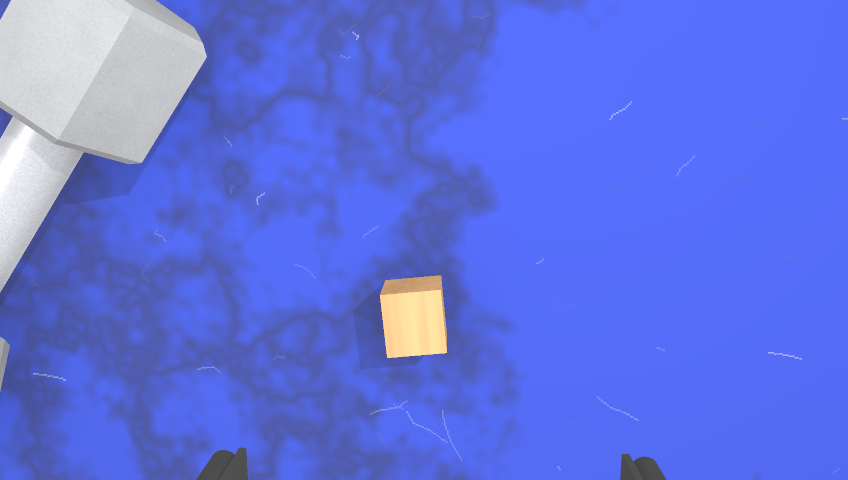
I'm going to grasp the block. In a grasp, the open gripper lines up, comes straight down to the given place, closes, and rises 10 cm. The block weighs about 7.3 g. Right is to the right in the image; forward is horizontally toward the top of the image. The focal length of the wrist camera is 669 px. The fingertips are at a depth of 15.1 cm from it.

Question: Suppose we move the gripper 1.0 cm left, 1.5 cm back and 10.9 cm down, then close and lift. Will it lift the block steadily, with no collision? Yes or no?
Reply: No
